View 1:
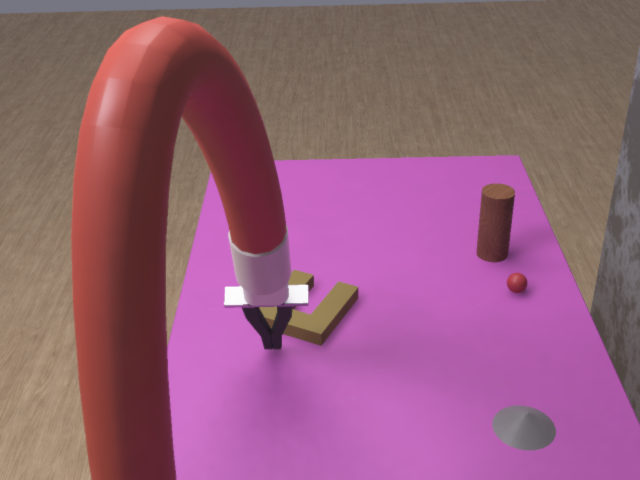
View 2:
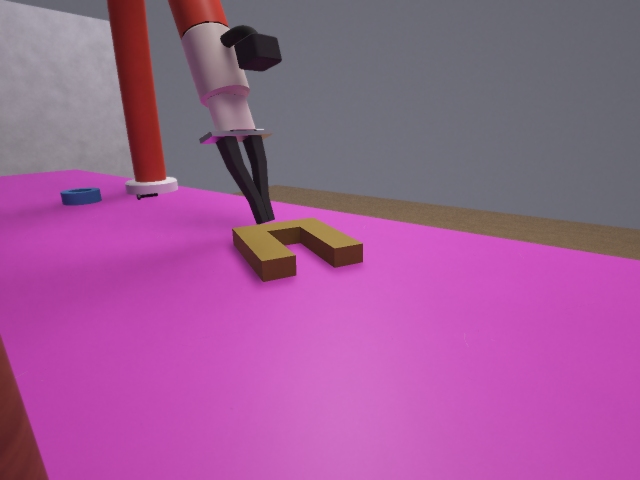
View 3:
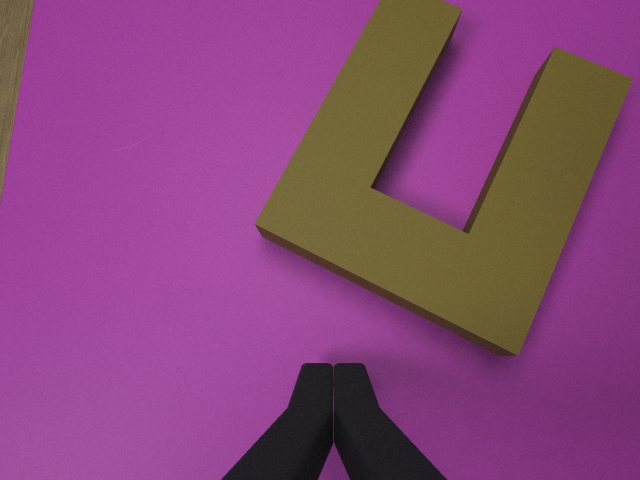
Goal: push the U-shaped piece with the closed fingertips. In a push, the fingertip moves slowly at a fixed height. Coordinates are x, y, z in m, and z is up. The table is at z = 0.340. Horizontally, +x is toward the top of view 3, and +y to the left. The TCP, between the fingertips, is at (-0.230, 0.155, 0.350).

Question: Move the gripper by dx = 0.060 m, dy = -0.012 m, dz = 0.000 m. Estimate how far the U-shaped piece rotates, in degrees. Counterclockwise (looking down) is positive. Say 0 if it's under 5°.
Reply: -12
